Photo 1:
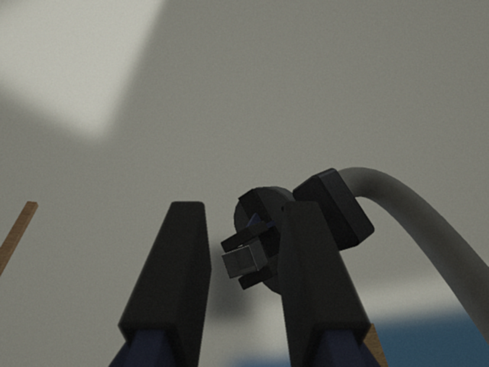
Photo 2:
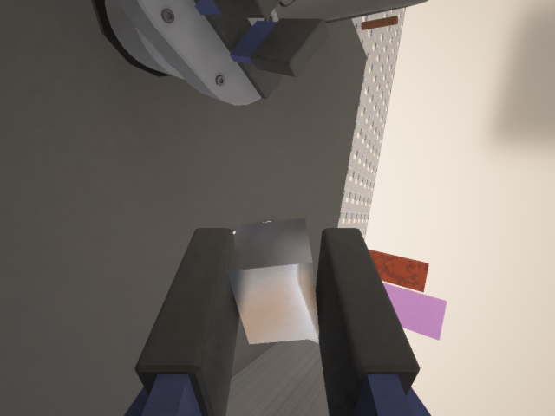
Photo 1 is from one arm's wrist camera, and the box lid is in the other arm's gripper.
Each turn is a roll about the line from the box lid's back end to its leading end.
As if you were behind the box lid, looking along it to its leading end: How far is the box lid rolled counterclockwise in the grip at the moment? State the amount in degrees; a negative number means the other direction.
7.7

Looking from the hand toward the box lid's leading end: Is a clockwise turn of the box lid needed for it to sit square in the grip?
yes

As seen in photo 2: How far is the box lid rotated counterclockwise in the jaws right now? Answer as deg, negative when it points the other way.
7.7

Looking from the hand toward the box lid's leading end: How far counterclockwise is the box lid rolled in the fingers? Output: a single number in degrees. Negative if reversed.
7.7
